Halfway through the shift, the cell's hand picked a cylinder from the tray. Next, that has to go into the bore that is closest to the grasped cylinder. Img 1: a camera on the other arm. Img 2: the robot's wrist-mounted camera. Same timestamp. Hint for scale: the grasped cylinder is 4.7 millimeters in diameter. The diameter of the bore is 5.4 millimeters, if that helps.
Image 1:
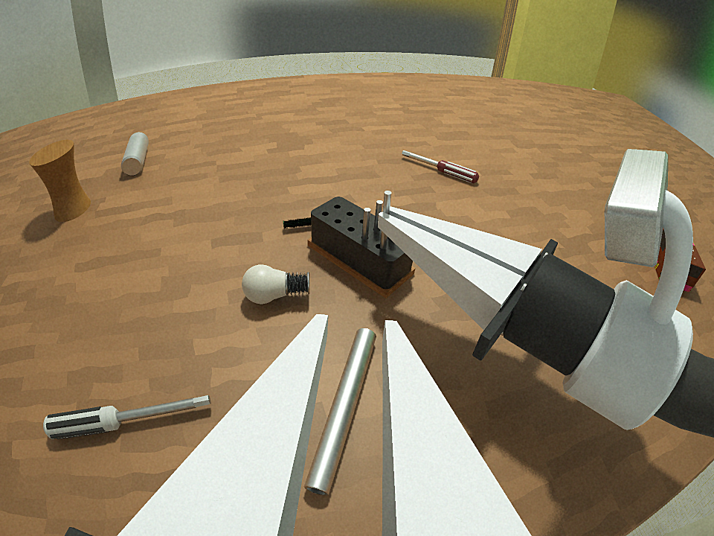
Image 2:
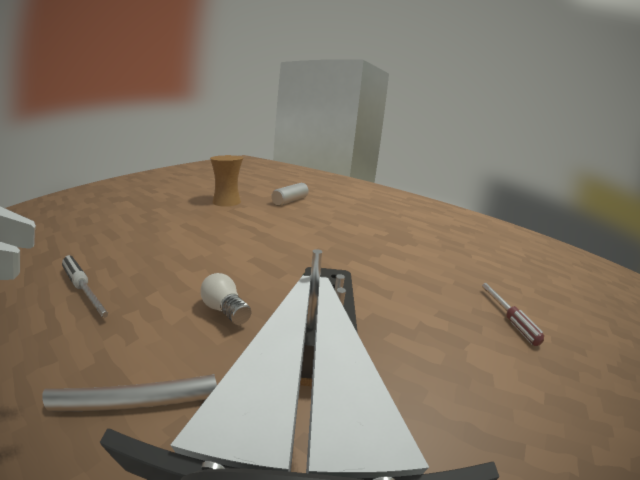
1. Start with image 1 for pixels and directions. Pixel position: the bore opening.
(379, 246)
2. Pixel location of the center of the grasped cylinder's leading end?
(383, 246)
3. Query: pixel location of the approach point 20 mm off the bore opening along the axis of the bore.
(381, 224)
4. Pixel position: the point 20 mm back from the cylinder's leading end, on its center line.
(385, 224)
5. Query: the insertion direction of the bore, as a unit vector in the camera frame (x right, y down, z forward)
[-0.07, 0.72, 0.69]
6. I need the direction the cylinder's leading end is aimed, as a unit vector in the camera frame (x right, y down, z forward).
[-0.04, 0.73, 0.69]
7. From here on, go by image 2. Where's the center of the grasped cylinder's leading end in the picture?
(311, 326)
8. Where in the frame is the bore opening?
(311, 324)
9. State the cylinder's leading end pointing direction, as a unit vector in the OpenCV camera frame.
[-0.08, 0.92, 0.39]
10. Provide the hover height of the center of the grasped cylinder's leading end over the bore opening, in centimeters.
0.2
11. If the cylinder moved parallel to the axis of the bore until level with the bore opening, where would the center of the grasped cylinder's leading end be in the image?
(310, 328)
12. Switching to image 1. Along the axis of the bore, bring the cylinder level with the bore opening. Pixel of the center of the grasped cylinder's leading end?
(382, 248)
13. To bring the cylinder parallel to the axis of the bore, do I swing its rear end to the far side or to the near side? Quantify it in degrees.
0 deg
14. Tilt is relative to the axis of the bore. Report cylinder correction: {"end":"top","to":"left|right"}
{"end":"top","to":"right"}
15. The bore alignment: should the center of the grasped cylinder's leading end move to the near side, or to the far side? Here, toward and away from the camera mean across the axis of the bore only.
Far side
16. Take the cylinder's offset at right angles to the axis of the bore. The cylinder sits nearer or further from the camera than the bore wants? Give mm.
Nearer, 2 mm.
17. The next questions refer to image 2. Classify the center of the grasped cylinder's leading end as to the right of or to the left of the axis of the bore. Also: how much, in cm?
0.0 cm
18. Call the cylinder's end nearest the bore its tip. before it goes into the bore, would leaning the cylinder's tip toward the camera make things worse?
yes
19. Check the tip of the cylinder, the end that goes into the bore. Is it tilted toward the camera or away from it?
Toward the camera
